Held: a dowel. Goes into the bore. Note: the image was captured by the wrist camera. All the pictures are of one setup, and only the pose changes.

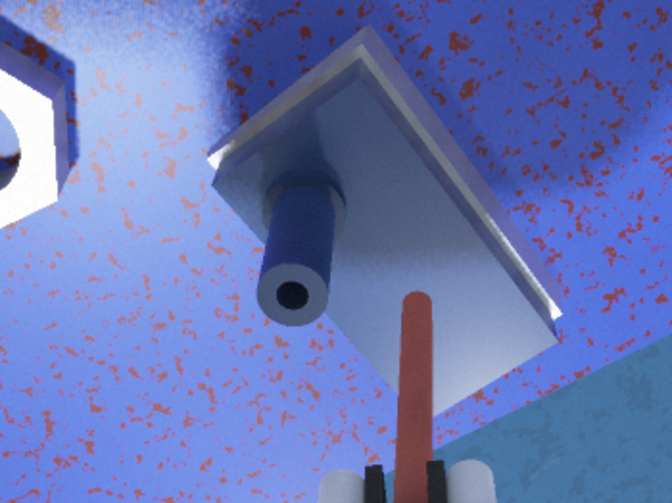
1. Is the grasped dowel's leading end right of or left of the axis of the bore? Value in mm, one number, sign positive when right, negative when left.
20.6

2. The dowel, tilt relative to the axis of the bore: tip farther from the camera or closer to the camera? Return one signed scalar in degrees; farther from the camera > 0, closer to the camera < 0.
0

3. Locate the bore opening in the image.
(292, 295)

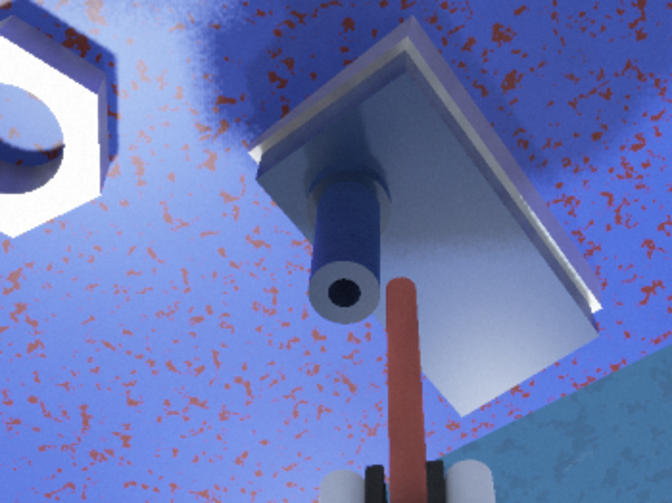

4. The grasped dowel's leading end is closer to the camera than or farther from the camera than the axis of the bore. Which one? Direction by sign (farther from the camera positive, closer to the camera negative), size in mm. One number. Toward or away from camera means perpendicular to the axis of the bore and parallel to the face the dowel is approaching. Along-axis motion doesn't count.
-1.8

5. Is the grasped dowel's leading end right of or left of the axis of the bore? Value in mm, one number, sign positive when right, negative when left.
9.3

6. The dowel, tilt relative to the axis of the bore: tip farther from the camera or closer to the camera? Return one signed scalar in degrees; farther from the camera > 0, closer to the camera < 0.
-2

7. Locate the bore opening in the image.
(344, 293)
